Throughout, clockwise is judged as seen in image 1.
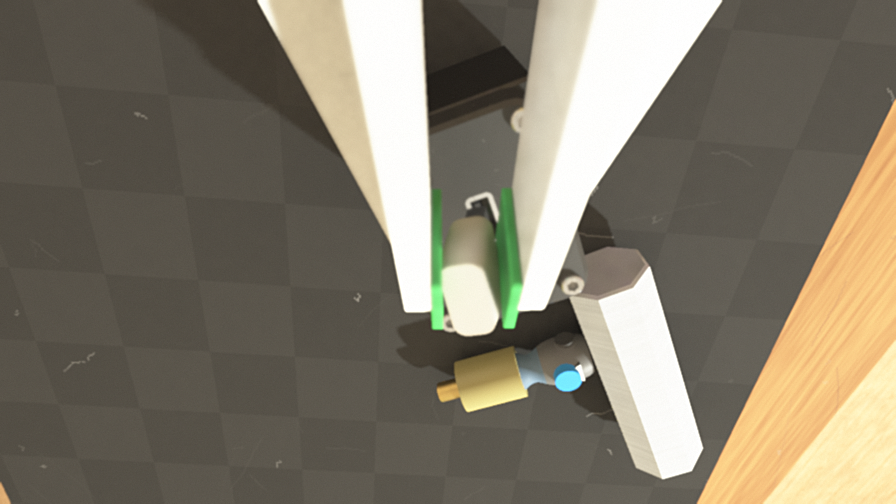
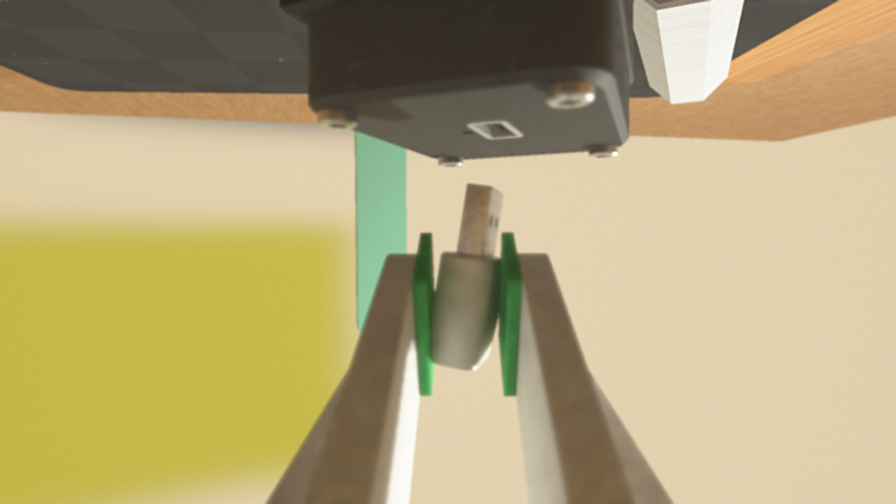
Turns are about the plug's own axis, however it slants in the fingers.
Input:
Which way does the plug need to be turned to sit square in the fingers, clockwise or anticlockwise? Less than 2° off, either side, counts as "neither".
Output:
Clockwise
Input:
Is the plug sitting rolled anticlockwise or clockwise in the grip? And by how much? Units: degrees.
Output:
14° anticlockwise
